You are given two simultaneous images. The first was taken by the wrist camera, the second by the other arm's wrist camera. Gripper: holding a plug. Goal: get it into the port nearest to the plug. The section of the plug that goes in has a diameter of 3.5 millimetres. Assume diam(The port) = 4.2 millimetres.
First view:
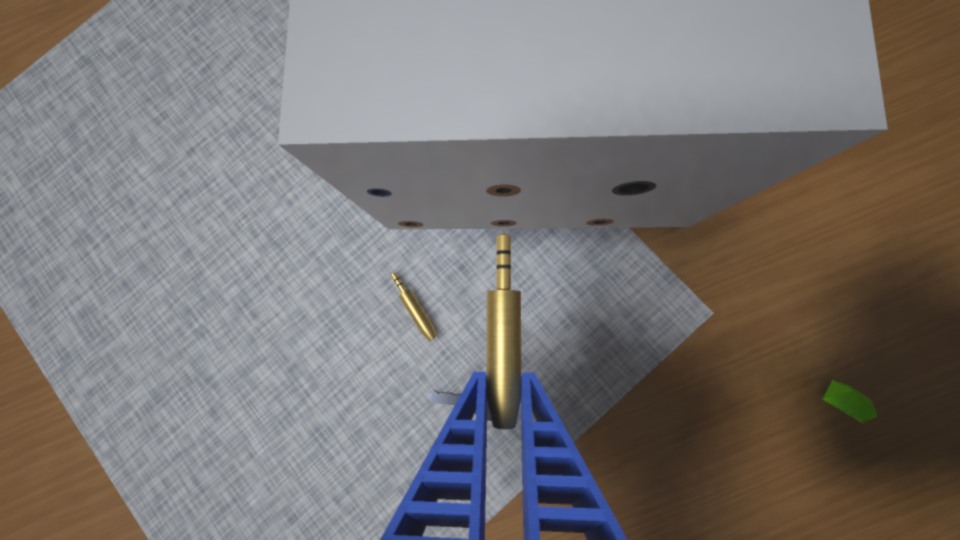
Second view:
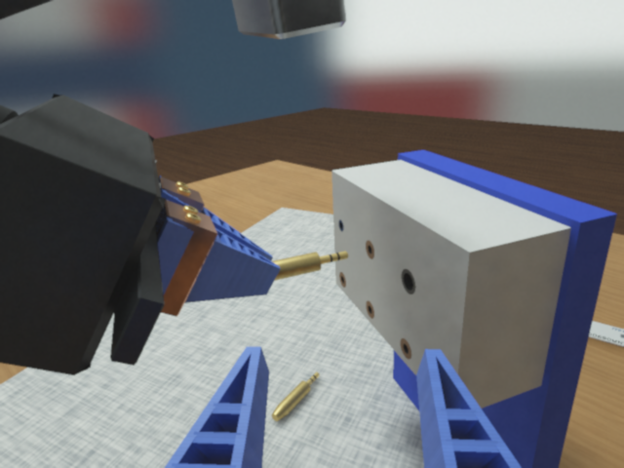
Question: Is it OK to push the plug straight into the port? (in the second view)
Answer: Yes. It's lined up and straight, so slide it straight in.
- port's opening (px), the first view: [503, 190]
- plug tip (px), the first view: [503, 234]
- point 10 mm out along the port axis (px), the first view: [503, 229]
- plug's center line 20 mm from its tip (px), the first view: [503, 316]
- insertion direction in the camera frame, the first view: [0.01, -0.99, 0.13]
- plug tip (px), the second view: [347, 254]
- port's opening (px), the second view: [370, 249]
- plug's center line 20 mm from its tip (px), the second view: [304, 264]
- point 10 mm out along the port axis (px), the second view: [349, 254]
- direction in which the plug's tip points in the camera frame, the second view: [0.93, -0.18, 0.31]
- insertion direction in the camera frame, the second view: [0.93, -0.18, 0.31]
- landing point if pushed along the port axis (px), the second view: [370, 249]
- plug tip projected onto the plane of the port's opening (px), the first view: [503, 190]
